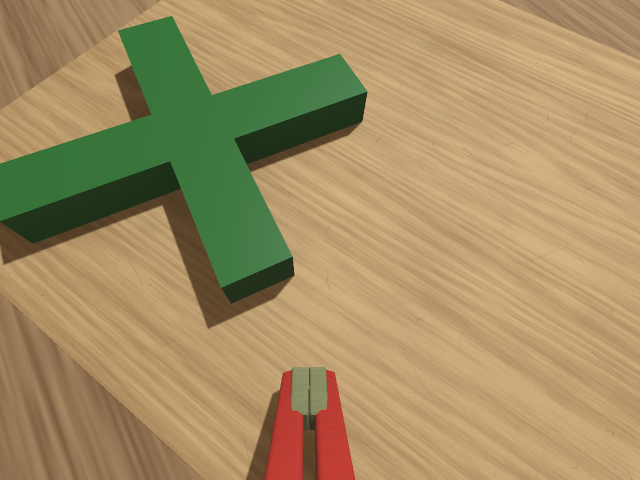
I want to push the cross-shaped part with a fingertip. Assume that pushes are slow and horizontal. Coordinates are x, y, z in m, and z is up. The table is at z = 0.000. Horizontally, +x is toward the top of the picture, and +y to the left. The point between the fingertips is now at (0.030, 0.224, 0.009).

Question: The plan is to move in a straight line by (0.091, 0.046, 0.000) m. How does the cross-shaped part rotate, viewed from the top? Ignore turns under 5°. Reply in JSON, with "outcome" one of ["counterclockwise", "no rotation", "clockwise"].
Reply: {"outcome": "no rotation"}

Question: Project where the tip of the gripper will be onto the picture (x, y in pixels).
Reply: (209, 162)

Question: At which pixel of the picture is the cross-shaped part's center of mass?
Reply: (197, 141)
